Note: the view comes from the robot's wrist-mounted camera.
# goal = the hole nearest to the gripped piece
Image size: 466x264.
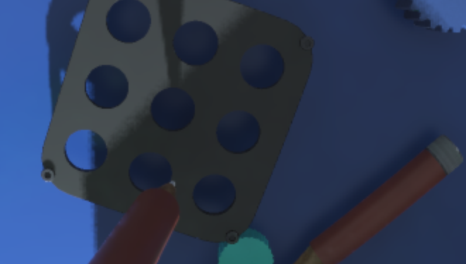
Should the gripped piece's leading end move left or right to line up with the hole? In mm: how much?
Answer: 9 mm left
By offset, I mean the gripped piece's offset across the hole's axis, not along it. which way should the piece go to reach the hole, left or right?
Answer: left
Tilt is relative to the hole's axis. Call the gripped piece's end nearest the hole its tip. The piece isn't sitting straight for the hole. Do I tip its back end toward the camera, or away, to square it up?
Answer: Toward
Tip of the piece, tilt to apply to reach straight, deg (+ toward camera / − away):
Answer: -2°
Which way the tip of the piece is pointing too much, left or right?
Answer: It points too much to the right.
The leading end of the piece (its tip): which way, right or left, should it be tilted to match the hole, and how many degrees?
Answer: Left, 9°
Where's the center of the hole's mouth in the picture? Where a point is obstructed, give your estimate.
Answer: [150, 173]
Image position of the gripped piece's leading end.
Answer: [173, 182]
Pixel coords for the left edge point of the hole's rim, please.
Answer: [128, 170]
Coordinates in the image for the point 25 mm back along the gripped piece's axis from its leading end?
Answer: [160, 204]
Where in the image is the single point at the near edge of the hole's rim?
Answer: [152, 152]
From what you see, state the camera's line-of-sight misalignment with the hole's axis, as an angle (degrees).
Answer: 16
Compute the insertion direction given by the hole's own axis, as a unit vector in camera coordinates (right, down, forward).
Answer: [0.12, -0.21, 0.97]
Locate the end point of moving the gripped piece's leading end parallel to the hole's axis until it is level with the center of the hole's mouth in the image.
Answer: [173, 174]
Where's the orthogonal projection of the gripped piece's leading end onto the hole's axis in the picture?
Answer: [148, 181]
